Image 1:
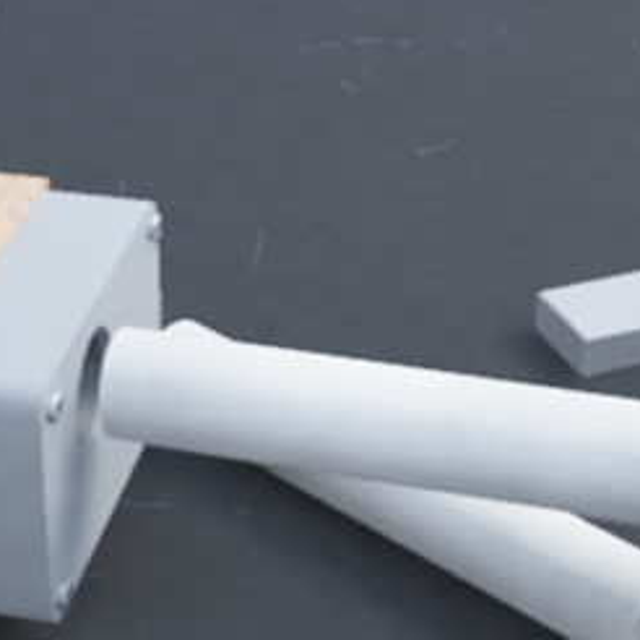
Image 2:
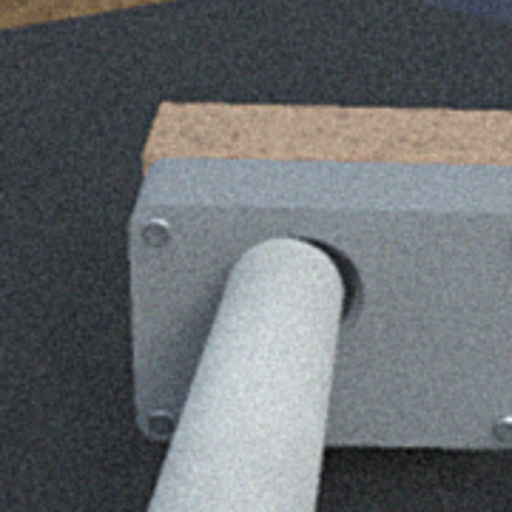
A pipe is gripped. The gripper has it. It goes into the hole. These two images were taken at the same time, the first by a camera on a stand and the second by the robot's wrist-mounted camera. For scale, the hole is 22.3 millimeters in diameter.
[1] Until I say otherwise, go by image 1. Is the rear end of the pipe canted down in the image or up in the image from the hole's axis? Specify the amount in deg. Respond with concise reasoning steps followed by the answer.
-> Leading end at (119, 382)
50 mm back along its center line: (361, 420)
If it were straight, that would be at (365, 414)
The difference has a component of 6.1 px down in the image
At about 5.26 px/mm, that's 6.1 / 5.26 = 1.2 mm
Its rear end leans asin(1.2 / 50) = 1° that way, so its leading end points up in the image
Final answer: 1° down

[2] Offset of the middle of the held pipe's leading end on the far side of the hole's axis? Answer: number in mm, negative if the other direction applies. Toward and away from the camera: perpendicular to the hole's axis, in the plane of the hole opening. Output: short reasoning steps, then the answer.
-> Image 1: leading end at (119, 382), hole at (95, 389)
Image 2: leading end at (285, 291), hole at (299, 296)
Let g be the gap along the axis, d the offset away from image 1's camera, and s the offset downward in image 1
s ≈ -1.9 mm
In image 1 it looks 4.6 mm out along the axis: 0.97 g + 0.26 d = 4.6
In image 2 it looks -2.7 mm across the axis (right is positive): 0.83 d - 0.56 s = -2.7
Solving: g = 6.0 mm, d = -4.5 mm
Final answer: -4.5

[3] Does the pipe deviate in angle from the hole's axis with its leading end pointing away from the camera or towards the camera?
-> Away
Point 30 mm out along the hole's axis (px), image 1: (238, 407)
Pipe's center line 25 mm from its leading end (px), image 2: (270, 354)
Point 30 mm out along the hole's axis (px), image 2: (297, 376)
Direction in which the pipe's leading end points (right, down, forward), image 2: [0.08, -0.36, 0.93]
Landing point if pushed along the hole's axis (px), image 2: (286, 277)
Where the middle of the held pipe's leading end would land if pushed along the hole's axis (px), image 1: (90, 379)

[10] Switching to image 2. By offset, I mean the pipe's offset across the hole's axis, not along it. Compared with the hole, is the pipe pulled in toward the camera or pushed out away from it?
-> Pulled in

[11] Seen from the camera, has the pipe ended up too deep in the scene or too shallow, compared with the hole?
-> Too shallow
